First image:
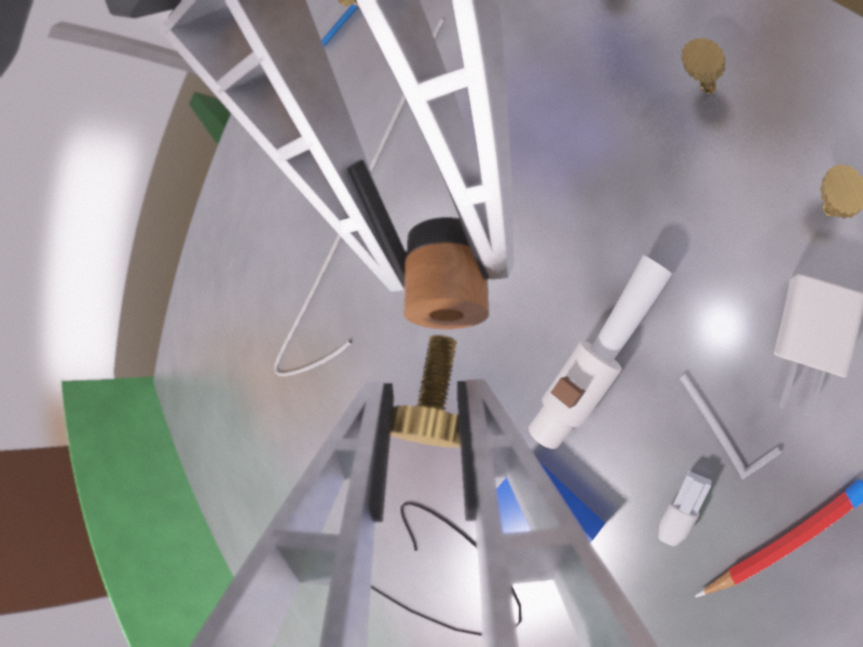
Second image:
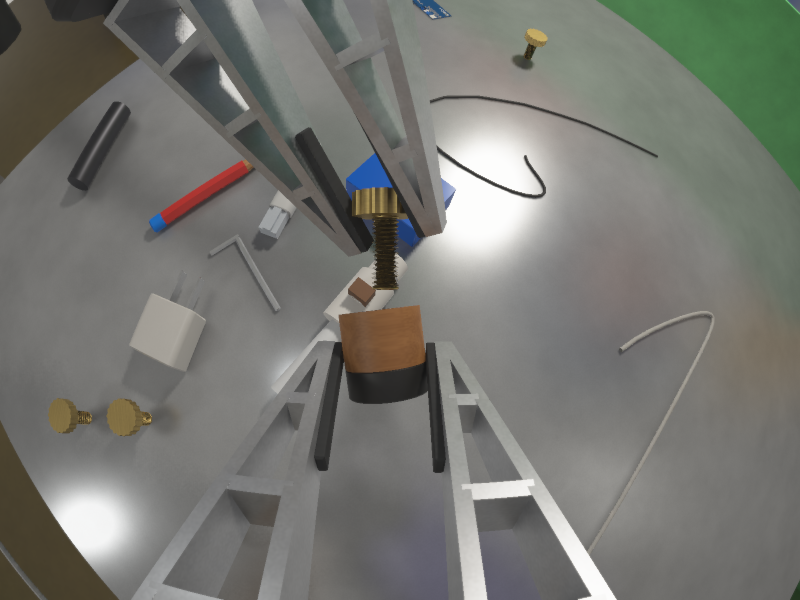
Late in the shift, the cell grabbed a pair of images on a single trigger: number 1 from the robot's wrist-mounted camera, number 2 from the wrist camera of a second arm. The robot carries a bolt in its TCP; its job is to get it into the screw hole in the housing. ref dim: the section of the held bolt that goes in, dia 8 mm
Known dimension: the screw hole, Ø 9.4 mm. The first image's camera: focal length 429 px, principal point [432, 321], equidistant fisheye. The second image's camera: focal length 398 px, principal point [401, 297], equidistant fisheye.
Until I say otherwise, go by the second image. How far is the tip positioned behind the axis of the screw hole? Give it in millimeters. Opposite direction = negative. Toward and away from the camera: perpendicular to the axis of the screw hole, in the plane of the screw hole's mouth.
+2
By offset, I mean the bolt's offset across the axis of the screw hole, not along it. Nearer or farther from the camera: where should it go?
nearer
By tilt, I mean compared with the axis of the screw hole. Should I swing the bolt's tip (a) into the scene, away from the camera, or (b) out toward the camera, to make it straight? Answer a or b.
b
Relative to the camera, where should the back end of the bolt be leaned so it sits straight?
Away from the camera
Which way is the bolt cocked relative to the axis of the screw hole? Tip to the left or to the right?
left
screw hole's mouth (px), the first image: [446, 315]
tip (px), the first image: [443, 339]
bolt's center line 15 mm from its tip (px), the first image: [433, 393]
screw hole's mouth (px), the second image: [379, 309]
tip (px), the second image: [385, 289]
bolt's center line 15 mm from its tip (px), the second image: [385, 236]
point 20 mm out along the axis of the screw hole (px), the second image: [370, 239]
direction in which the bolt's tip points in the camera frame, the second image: [0.00, 1.00, 0.10]
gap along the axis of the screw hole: 6 mm
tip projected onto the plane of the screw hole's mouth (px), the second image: [387, 308]
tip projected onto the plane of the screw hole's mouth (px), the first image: [443, 319]
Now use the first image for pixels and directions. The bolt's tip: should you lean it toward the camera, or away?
toward
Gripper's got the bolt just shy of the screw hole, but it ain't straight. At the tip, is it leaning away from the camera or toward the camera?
Away
